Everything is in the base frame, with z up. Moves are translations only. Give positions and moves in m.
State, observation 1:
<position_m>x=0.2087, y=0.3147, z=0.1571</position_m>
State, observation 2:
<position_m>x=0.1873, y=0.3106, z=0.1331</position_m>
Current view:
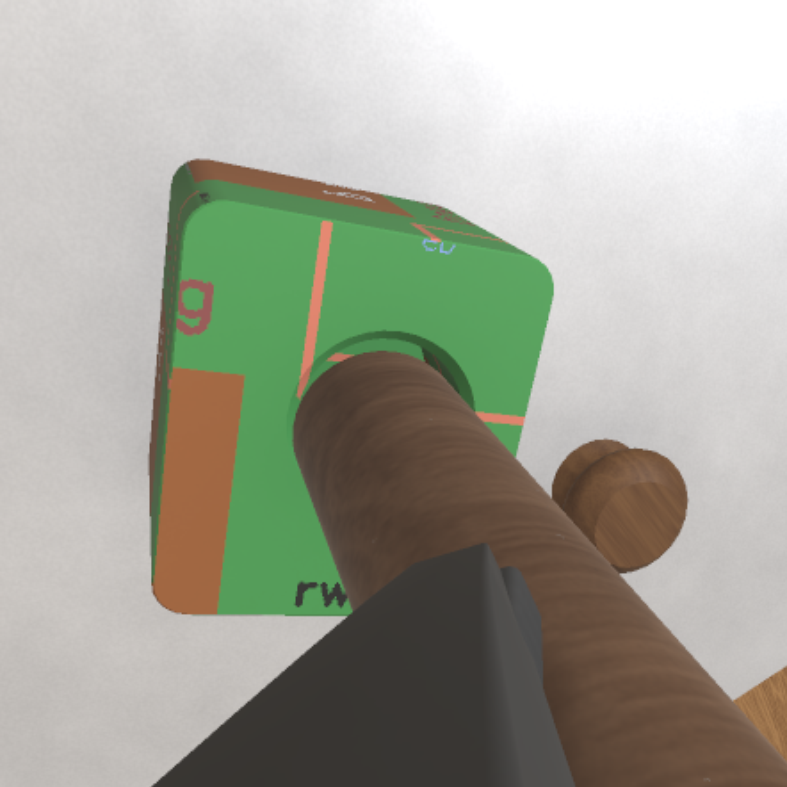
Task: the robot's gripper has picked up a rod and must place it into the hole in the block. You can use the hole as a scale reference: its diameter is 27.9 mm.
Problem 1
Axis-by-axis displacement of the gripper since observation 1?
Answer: x=-0.0214, y=-0.0041, z=-0.0240
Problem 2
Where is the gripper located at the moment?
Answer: x=0.1873, y=0.3106, z=0.1331
